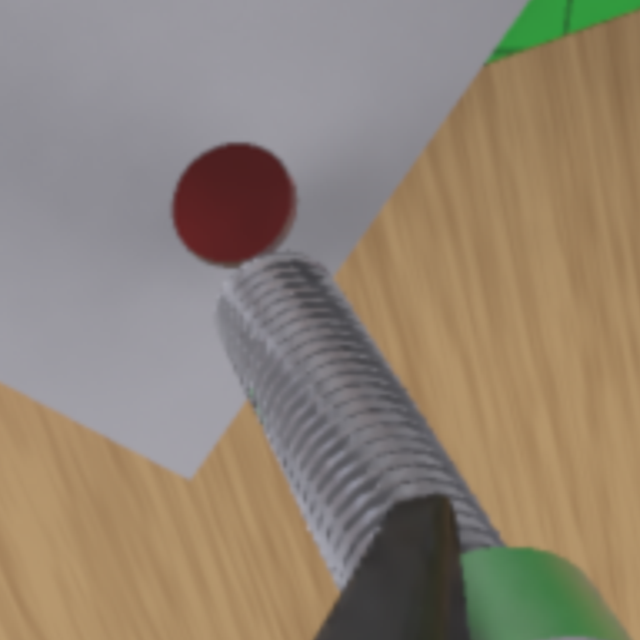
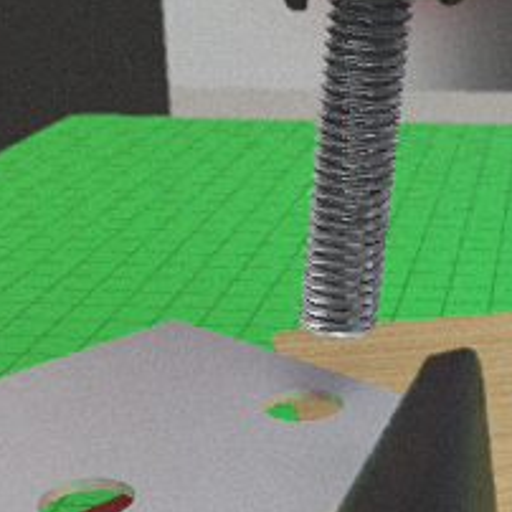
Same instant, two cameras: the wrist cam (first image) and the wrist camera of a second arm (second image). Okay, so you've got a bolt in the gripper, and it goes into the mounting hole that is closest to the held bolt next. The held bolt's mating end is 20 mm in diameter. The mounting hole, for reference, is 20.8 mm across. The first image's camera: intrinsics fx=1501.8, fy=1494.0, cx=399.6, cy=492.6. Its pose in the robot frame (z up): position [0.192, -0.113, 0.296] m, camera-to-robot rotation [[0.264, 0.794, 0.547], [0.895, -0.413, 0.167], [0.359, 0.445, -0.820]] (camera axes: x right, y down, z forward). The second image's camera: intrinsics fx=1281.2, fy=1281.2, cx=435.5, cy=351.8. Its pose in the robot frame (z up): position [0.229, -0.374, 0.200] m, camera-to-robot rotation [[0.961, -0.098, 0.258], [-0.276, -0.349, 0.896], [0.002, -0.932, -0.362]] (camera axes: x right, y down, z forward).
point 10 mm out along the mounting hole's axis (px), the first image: x=253, y=225
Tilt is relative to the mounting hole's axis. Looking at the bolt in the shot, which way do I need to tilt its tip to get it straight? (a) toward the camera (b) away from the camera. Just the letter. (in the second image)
a
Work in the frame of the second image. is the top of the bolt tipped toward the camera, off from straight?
yes
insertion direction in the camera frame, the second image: [0.00, 0.93, 0.36]
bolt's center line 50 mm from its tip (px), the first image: x=378, y=492
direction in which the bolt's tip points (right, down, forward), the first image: [-0.32, -0.56, 0.77]
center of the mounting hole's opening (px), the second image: x=303, y=404
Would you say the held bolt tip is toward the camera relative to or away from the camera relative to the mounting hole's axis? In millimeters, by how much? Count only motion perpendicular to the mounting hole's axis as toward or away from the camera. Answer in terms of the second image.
toward, 1.2 mm
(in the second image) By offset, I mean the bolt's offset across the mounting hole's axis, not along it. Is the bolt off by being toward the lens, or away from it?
Toward the lens, 1.2 mm.
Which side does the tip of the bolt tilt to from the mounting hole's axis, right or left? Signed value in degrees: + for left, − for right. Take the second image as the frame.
7
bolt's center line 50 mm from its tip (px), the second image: x=357, y=126
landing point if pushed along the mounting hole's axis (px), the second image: x=339, y=405
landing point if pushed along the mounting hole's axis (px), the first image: x=237, y=262
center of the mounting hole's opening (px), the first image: x=235, y=206
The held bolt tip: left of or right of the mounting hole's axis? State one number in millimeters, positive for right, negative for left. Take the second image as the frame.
9.3
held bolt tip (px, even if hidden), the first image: x=276, y=308
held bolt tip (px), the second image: x=337, y=323
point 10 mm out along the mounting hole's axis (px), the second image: x=301, y=368
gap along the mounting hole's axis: 21.9 mm
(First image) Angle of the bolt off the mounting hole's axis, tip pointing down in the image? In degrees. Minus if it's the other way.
-7
